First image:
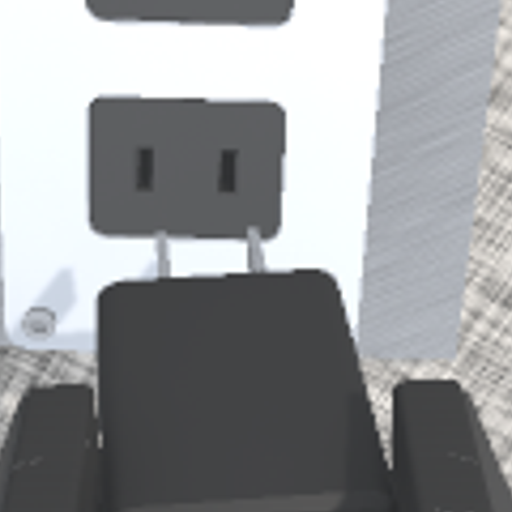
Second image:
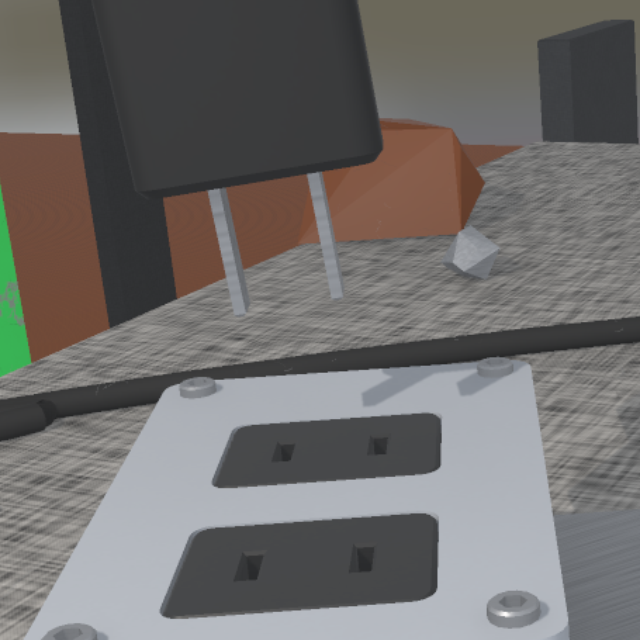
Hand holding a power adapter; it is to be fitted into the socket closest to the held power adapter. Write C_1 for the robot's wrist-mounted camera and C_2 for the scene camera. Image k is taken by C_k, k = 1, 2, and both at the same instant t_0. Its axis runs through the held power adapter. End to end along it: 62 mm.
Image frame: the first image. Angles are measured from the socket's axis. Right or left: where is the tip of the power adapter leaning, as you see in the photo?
left
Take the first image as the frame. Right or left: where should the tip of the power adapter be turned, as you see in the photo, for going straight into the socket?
right
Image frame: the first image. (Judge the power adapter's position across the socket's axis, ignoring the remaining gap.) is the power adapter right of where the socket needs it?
yes
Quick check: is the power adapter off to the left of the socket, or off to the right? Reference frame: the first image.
It's off to the right.
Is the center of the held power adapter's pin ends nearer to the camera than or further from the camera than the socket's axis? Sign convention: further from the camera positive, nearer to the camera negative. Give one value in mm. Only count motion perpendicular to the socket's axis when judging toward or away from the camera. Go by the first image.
2
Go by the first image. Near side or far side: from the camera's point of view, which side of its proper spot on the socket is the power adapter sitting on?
Far side
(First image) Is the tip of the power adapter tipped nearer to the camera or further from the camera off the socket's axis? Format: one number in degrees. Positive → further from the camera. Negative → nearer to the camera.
-3
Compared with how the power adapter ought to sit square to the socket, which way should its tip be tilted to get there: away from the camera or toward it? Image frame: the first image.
Away from the camera
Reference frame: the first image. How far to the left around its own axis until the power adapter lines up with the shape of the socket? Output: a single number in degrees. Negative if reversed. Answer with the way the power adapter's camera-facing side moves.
-3
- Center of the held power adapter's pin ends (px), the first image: [207, 248]
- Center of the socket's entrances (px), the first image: [185, 171]
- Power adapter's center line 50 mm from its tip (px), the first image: [242, 486]
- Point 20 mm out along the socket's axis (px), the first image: [181, 234]
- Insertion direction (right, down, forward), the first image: [0.01, -0.49, 0.87]
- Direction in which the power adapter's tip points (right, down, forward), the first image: [-0.08, -0.54, 0.84]
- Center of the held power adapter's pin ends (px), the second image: [291, 304]
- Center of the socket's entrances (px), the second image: [332, 447]
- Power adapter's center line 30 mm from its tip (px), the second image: [244, 75]
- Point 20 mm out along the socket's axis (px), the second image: [316, 305]
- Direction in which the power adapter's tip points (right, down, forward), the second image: [0.15, 0.95, 0.27]
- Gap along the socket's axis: 20 mm
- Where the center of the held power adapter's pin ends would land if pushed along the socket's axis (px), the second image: [306, 443]
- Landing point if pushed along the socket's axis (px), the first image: [209, 184]
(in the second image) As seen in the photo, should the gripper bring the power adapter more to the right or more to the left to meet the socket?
It should bring it more to the right.
